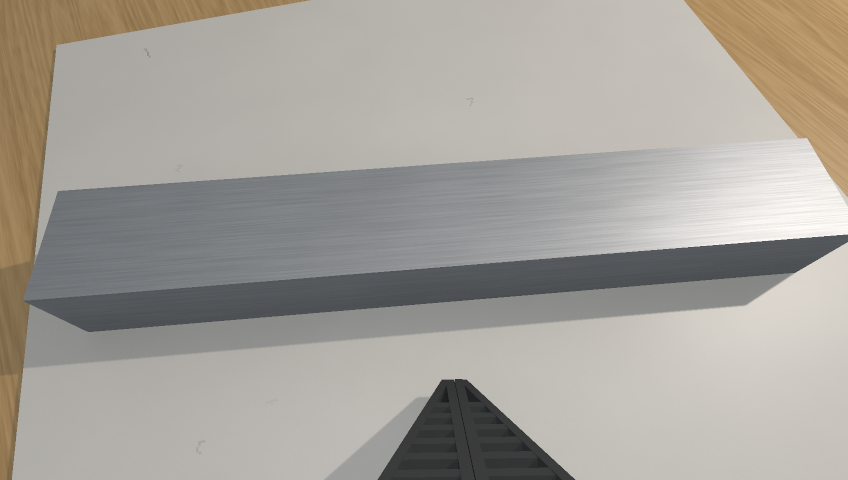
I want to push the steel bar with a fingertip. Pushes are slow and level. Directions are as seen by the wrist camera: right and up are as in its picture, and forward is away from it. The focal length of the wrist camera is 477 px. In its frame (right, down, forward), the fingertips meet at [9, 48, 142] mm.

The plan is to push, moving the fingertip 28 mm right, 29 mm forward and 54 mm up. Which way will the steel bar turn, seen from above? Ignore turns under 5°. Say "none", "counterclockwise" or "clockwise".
counterclockwise
